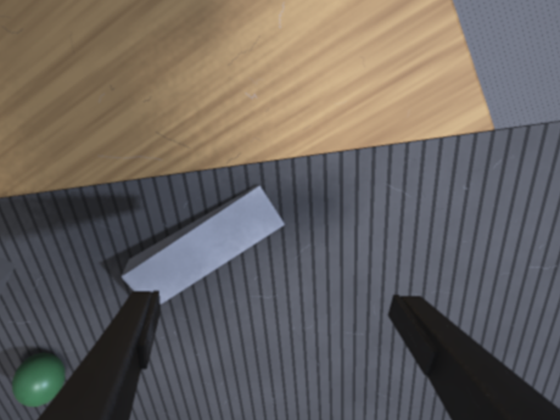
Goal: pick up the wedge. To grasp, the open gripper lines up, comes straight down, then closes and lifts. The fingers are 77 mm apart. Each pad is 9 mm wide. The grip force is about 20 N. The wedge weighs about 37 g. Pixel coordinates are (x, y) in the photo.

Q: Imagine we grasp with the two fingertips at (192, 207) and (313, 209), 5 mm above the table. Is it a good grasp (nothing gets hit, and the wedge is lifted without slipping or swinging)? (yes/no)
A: no
